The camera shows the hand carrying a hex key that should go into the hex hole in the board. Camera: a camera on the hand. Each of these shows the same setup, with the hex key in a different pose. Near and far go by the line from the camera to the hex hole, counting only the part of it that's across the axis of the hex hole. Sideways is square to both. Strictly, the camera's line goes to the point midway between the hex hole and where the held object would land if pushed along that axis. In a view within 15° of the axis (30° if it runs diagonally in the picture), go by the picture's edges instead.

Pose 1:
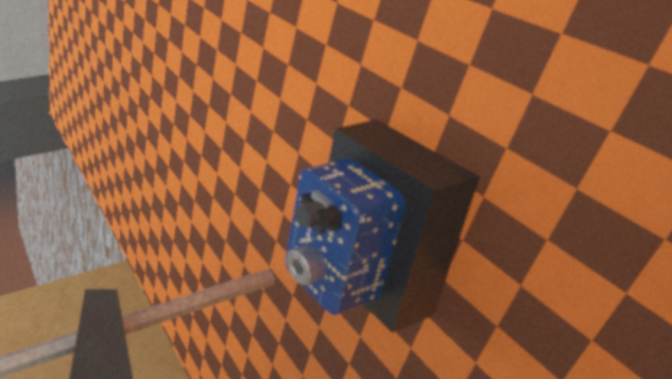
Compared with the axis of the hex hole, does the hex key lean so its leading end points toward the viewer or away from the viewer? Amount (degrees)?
0 degrees

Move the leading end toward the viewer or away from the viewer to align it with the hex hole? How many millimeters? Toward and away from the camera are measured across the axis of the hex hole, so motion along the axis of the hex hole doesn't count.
0.0 mm

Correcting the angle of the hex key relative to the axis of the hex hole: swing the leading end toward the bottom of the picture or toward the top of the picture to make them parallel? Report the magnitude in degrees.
0 degrees
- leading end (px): [270, 276]

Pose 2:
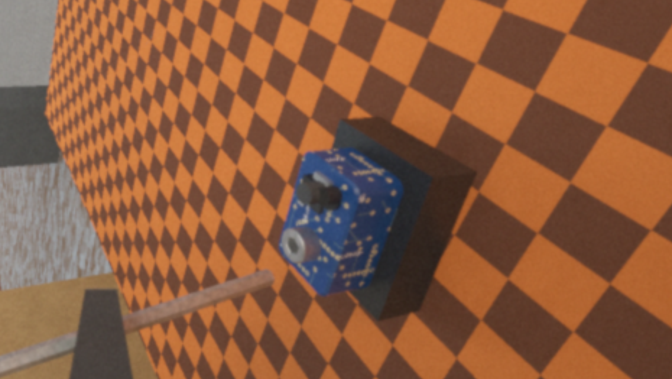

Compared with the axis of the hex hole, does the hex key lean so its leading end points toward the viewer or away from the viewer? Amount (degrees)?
4 degrees toward

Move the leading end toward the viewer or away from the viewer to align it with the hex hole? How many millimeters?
0.6 mm away

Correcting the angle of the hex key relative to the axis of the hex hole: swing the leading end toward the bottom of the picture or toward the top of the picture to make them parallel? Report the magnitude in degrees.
6 degrees down
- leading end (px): [270, 276]

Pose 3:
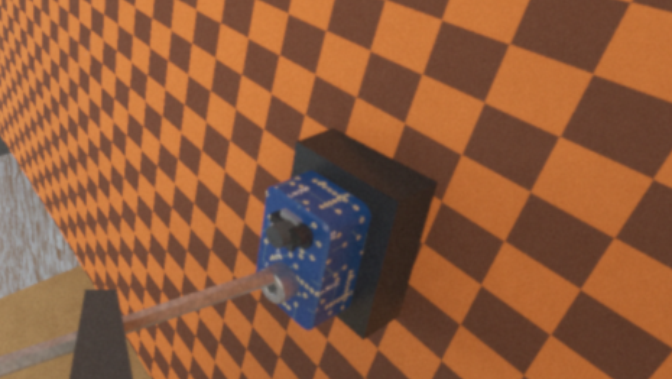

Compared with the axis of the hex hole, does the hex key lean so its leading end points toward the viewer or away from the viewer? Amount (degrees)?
4 degrees toward

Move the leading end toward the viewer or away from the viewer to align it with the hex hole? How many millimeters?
3.3 mm away

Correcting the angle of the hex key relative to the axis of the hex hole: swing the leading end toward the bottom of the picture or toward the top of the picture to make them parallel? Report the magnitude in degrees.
7 degrees up
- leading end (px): [270, 276]
